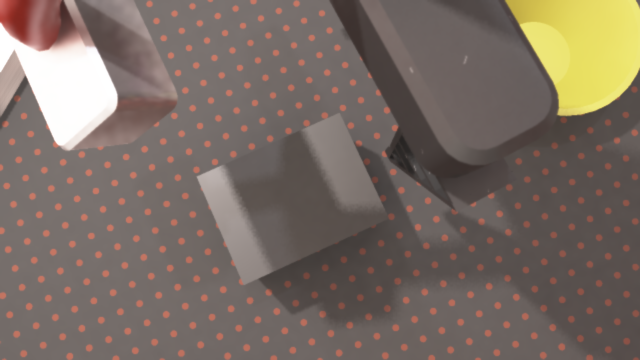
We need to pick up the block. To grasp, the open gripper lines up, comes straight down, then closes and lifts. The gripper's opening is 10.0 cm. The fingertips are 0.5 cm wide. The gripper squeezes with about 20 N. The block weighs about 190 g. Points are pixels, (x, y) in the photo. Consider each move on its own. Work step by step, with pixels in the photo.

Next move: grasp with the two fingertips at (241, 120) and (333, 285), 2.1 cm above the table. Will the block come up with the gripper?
Way in: clear.
The fingers overlap it by 2.9 cm from their tips.
Width at the pads: 5.6 cm
Once gripped, the pads press on it about 5° from head-on.
Weight: about 190 g
Center of mass: (294, 201), 0.4 cm horizontally from the middle of where it's gripped
The pads can hold that.
Answer: Yes

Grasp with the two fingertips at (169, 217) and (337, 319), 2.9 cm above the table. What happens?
Way in: clear.
The fingers overlap it by 2.1 cm from their tips.
They meet a corner or a slope.
That's too steep for friction to hold.
Answer: It slips out as the fingers close.

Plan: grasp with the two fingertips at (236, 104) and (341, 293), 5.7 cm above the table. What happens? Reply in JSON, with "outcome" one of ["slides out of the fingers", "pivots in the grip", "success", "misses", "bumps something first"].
Way in: clear.
Between the pads: nothing. They close 0.7 cm short of it.
Answer: {"outcome": "misses"}

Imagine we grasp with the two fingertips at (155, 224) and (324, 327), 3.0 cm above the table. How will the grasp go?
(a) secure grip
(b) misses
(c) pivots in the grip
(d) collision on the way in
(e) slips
Way in: clear.
The fingers overlap it by 2.0 cm from their tips.
They meet a corner or a slope.
That's too steep for friction to hold.
Answer: e

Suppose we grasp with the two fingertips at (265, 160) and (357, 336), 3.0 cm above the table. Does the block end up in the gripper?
Way in: a finger hits the block at (255, 154).
Answer: No.

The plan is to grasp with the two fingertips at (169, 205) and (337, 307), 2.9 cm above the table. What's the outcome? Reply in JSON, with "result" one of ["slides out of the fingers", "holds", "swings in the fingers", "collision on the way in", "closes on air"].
Way in: clear.
The fingers overlap it by 2.1 cm from their tips.
They meet a corner or a slope.
That's too steep for friction to hold.
Answer: {"result": "slides out of the fingers"}
